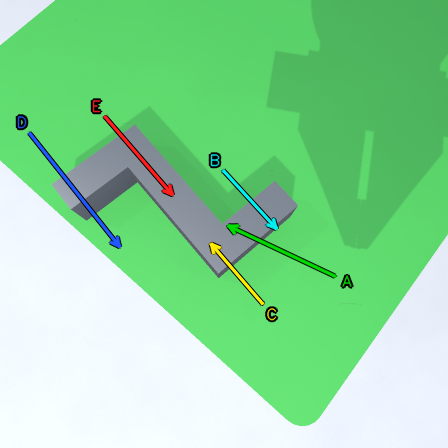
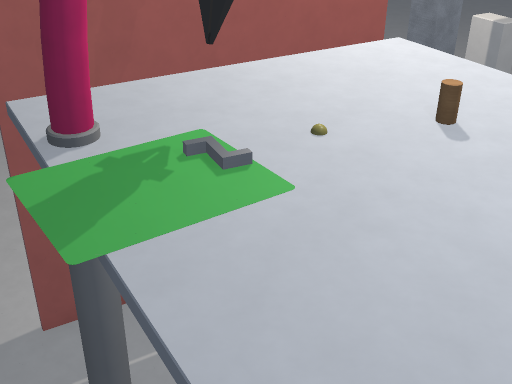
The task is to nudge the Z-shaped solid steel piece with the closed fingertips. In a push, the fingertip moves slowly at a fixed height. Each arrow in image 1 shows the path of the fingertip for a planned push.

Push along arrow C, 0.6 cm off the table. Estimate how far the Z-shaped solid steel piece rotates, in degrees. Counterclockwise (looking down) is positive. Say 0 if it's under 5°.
0
